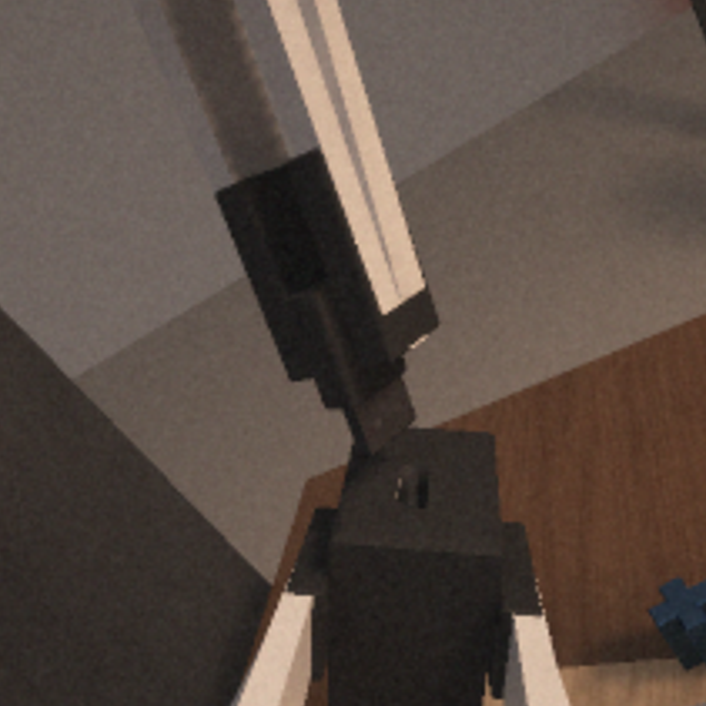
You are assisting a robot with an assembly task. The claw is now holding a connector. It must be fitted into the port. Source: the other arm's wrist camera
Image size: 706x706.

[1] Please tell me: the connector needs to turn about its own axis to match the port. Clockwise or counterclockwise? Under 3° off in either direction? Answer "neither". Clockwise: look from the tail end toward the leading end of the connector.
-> counterclockwise
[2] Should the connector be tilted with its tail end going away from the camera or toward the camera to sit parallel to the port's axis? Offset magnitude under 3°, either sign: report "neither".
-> toward
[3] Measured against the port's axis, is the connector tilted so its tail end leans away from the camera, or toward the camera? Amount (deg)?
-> away, 8°
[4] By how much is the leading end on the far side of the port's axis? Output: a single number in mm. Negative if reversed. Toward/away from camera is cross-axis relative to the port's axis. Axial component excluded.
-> +2.1
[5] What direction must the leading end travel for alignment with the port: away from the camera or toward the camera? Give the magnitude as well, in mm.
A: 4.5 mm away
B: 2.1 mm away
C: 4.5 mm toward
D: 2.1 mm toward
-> D
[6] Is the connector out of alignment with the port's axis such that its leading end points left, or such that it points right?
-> right
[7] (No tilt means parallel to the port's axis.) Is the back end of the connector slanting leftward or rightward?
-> It slants leftward.
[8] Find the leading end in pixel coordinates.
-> (385, 438)
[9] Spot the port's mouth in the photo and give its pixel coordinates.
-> (413, 484)
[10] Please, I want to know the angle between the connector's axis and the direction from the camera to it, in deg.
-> 72°
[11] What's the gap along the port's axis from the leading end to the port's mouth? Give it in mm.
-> 7.6 mm
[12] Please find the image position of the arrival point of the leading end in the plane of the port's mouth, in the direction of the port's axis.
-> (383, 476)
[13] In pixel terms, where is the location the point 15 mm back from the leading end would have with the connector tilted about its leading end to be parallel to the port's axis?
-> (389, 356)
